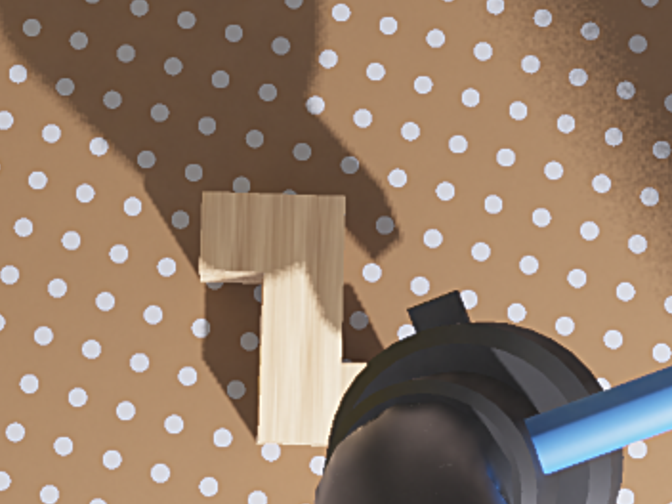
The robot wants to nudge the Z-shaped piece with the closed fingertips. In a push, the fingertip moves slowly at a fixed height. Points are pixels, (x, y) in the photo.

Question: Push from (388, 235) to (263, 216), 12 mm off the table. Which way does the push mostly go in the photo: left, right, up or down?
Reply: left

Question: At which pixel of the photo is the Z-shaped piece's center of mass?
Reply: (300, 322)

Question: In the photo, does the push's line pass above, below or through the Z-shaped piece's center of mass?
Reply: Above it

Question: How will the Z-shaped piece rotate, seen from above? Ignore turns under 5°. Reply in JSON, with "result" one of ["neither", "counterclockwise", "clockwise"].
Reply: {"result": "counterclockwise"}
